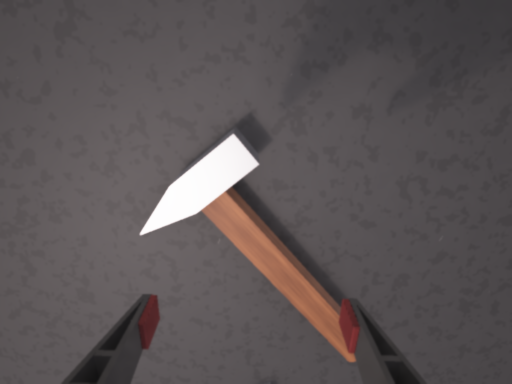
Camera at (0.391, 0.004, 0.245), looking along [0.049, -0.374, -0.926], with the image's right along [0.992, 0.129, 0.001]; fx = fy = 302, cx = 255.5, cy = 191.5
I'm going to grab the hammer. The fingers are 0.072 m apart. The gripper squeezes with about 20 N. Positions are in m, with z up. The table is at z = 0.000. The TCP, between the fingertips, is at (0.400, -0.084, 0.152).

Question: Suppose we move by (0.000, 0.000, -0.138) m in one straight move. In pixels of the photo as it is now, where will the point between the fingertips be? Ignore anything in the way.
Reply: (252, 184)

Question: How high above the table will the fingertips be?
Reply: 0.014 m

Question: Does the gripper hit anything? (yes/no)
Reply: yes
